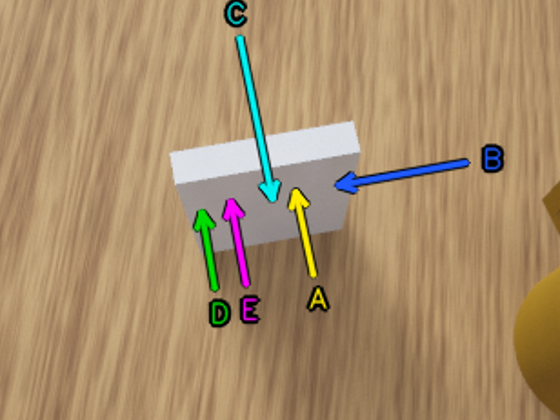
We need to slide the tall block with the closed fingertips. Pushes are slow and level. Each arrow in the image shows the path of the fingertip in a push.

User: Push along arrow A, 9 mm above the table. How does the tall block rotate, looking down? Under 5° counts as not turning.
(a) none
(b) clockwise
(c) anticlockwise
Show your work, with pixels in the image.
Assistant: The push goes from [313, 274] to [295, 191].
In the image, it goes mostly up.
The center of mass is at [267, 196]. Projected to the push's height, it's at [269, 221].
The push's line passes right of the center of mass.
Pushing up, right of the center of mass, turns it counterclockwise.
Answer: c
